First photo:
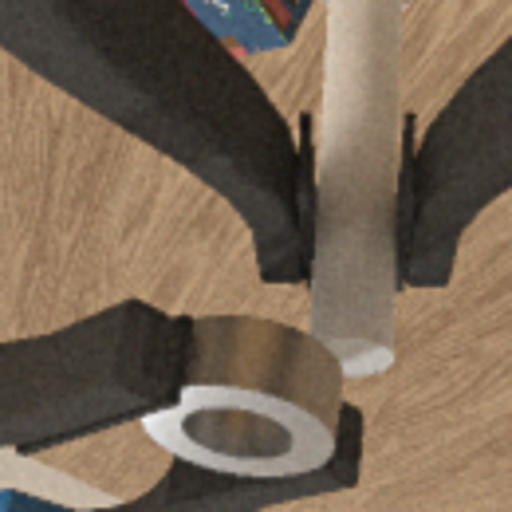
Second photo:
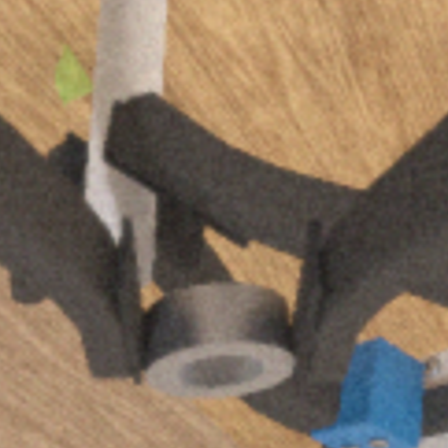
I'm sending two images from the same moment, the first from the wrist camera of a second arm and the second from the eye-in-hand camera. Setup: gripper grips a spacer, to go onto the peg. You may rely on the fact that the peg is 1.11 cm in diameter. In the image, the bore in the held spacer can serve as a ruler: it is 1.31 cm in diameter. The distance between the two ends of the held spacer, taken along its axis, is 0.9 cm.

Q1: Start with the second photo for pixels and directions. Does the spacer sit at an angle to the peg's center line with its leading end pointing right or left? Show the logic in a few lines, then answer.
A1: Leading end at (215, 313)
10 mm back along its center line: (221, 376)
If it were straight, that would be at (213, 376)
The difference has a component of 8.0 px right
At about 6.8 px/mm, that's 8.0 / 6.8 = 1.2 mm
Its back end leans asin(1.2 / 10) = 7° that way, so its leading end points left
Final answer: left

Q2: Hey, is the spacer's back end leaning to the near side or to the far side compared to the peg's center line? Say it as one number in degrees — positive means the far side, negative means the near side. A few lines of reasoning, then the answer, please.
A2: If it were straight, the spacer would be seen about 67° from end-on
It's seen about 66° from end-on
Its back end leans 67 - 66 = 1° to the near side, so its leading end points to the far side
Final answer: -1

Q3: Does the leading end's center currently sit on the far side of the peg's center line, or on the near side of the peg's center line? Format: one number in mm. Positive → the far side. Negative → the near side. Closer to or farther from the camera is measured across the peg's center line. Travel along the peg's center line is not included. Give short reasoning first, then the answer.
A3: The second photo: leading end at (215, 313), peg at (115, 276)
The first photo: leading end at (251, 364), peg at (350, 357)
Let g be the gap along the axis, d the offset away from the second photo's camera, and s the offset to the right in the second photo
s ≈ 15.3 mm
In the second photo it looks 4.4 mm out along the axis: 0.91 g + 0.42 d - 0.02 s = 4.4
In the first photo it looks -11.7 mm across the axis (right is positive): 0.76 d - 0.64 s = -11.7
Solving: g = 6.3 mm, d = -2.5 mm
Final answer: -2.5
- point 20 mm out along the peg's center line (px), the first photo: (344, 506)
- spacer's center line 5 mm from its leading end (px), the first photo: (244, 401)
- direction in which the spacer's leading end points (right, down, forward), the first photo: [0.13, -0.85, 0.50]
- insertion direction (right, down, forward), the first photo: [0.05, -0.90, 0.44]
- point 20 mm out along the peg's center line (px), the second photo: (107, 400)
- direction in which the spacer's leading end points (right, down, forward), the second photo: [-0.07, -0.95, 0.30]
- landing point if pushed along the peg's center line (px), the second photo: (216, 275)
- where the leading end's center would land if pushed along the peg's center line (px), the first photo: (255, 316)

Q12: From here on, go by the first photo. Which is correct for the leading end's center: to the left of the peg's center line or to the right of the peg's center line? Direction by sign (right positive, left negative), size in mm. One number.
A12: -12.1
